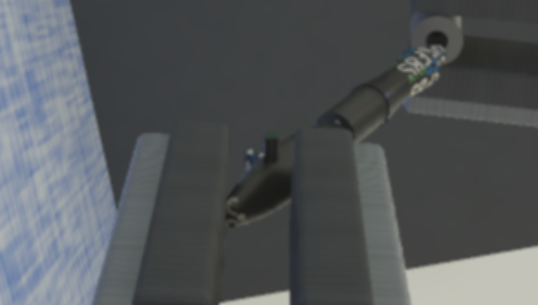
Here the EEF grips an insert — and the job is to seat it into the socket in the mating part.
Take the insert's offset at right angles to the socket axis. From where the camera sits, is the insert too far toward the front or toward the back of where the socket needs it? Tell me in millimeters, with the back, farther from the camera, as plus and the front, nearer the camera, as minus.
+1.3 mm
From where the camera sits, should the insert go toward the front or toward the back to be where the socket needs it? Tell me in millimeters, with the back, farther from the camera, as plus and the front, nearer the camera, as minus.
-1.3 mm
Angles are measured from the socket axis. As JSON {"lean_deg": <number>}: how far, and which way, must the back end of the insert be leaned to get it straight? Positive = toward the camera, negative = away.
{"lean_deg": -5}
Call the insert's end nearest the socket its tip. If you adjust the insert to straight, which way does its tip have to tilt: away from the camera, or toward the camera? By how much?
Toward the camera, 5 degrees
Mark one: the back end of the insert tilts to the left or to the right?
left
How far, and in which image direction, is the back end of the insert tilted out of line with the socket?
24° to the left
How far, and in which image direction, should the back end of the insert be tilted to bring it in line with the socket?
24° to the right
